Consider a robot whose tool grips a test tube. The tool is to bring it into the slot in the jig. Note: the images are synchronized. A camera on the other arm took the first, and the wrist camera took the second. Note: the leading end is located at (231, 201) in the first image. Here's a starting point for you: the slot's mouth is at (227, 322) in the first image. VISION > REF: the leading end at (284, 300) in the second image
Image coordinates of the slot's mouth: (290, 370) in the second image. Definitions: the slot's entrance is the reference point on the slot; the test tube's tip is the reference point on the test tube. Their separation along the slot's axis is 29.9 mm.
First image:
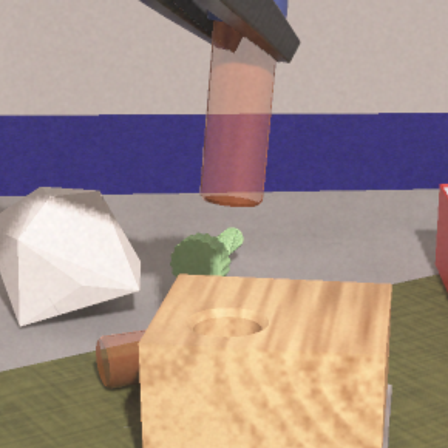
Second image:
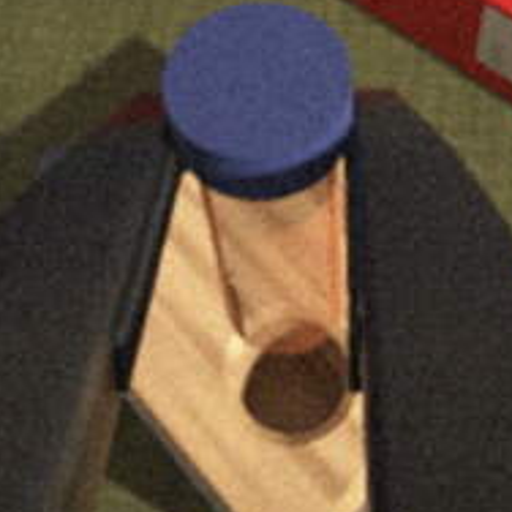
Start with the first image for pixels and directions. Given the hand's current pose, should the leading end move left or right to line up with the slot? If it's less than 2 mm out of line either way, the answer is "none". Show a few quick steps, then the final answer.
Leading end at (231, 201), slot at (227, 322)
Gap along the axis ≈ 29.9 mm
Pushed straight in, it lands at (232, 321)
Its miss has a component of 4.8 px right
Scale that way ≈ 4.17 px/mm
Offset = 4.8 / 4.17 = 1.2 mm
Answer: none
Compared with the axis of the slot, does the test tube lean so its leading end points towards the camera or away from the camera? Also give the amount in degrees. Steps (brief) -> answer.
If it were straight, the test tube would be seen about 75° from end-on
It's seen about 79° from end-on
Its tail end leans 79 - 75 = 4° away from the camera, so its leading end points towards the camera
Answer: towards, 4 deg
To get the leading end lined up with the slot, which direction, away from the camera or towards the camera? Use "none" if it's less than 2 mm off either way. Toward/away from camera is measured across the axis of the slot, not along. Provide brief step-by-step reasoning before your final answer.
The first image: leading end at (231, 201), slot at (227, 322)
The second image: leading end at (284, 300), slot at (290, 370)
Let g be the gap along the axis, d the offset away from the first image's camera, and s the offset to the right in the first image
s ≈ 1.1 mm
In the first image it looks 28.0 mm out along the axis: 0.94 g + 0.35 d = 28.0
In the second image it looks 0.8 mm across the axis (right is positive): -0.66 d + 0.75 s = 0.8
Solving: g = 29.8 mm, d = 0.0 mm
Answer: none
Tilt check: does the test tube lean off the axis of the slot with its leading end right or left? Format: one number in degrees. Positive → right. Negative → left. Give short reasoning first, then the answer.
Leading end at (231, 201)
30 mm back along its center line: (242, 69)
If it were straight, that would be at (229, 70)
The difference has a component of 12.9 px right
At about 4.49 px/mm, that's 12.9 / 4.49 = 2.9 mm
Its tail end leans asin(2.9 / 30) = 6° that way, so its leading end points left
Answer: -6
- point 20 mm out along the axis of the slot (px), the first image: (226, 242)
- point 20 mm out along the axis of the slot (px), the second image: (283, 331)
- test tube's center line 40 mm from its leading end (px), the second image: (262, 121)
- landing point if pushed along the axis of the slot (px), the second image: (294, 363)
